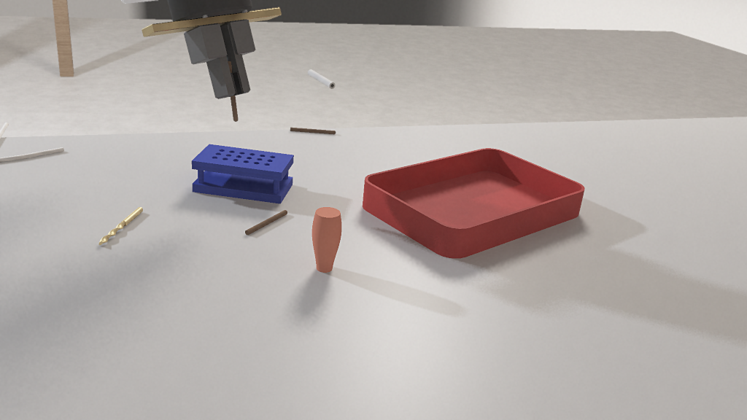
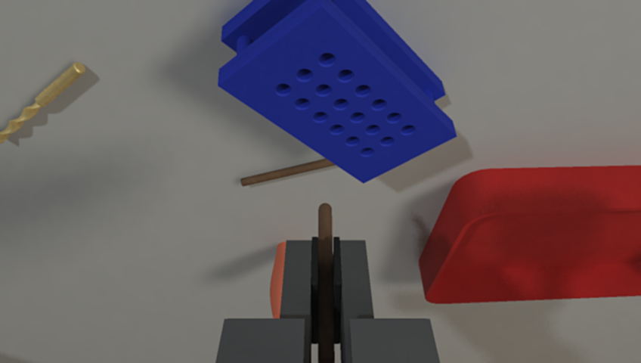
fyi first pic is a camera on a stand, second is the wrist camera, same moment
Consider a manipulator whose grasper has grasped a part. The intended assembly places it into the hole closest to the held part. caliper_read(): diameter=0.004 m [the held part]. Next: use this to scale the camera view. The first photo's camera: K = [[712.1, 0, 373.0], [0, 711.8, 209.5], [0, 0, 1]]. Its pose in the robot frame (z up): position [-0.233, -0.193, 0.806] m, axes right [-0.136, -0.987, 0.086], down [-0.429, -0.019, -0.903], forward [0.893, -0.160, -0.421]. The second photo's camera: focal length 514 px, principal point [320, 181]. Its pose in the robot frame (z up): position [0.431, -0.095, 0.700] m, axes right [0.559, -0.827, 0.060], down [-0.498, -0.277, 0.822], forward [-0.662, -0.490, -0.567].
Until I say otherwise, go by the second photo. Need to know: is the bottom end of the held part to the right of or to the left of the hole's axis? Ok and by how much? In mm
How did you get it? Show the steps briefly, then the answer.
Leading end at [325, 204], hole at [320, 117]
Gap along the axis ≈ 33.8 mm
Pushed straight in, it lands at [318, 119]
Its miss has a component of 1.7 px left
Scale that way ≈ 2.98 px/mm
Offset = 1.7 / 2.98 = 0.6 mm
Answer: 0.6 mm left
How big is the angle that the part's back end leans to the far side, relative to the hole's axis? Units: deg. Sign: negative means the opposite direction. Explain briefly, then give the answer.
Leading end at [325, 204]
30 mm back along its center line: [325, 293]
If it were straight, that would be at [332, 300]
The difference has a component of 6.4 px to the near side
At about 1.46 px/mm, that's 6.4 / 1.46 = 4.4 mm
Its back end leans asin(4.4 / 30) = 8° that way, so its leading end points to the far side
Answer: -8
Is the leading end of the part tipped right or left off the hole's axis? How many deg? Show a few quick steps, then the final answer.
Leading end at [325, 204]
30 mm back along its center line: [325, 293]
If it were straight, that would be at [332, 300]
The difference has a component of 6.0 px left
At about 3.81 px/mm, that's 6.0 / 3.81 = 1.6 mm
Its back end leans asin(1.6 / 30) = 3° that way, so its leading end points right
Answer: 3 deg right
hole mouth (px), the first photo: [235, 160]
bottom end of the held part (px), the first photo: [236, 121]
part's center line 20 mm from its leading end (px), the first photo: [232, 97]
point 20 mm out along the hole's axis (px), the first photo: [235, 137]
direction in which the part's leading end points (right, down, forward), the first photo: [0.05, 0.93, 0.36]
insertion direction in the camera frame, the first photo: [-0.09, 0.90, 0.42]
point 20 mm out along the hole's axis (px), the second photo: [323, 165]
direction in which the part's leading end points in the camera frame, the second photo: [0.00, -0.73, 0.68]
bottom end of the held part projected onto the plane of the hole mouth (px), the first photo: [235, 160]
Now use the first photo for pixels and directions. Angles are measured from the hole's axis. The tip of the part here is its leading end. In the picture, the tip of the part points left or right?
right
